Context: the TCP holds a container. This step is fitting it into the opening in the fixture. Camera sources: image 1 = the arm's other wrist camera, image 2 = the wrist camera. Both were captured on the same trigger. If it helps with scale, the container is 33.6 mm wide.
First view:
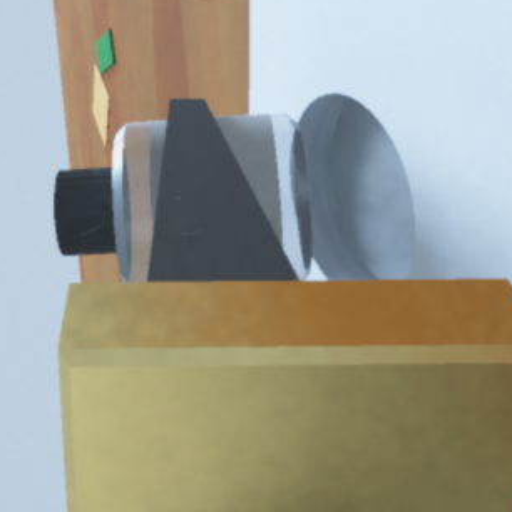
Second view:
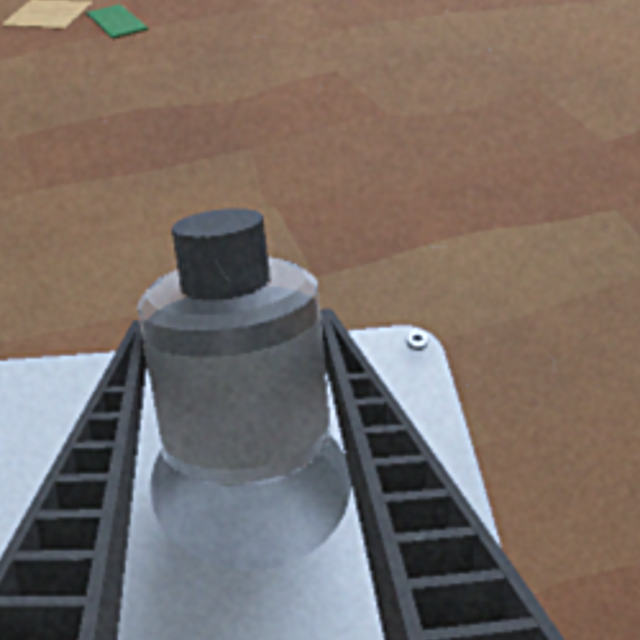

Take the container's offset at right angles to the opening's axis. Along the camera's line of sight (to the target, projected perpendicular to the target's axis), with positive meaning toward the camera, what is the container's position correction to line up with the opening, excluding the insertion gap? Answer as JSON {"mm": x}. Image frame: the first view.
{"mm": 3.1}
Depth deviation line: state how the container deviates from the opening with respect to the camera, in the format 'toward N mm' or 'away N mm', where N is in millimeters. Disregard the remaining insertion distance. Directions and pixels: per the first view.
away 3.1 mm
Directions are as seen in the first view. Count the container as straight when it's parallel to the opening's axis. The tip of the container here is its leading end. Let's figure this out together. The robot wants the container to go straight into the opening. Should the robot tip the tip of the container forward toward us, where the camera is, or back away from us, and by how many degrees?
Back away from us, 24.2 degrees.
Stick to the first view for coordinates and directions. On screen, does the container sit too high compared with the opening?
Yes
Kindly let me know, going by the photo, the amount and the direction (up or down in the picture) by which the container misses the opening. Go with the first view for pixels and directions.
Up, 1.5 mm
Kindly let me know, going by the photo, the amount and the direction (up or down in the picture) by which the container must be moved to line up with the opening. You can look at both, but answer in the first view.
Down, 1.5 mm
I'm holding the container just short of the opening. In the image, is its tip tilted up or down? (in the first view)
Down
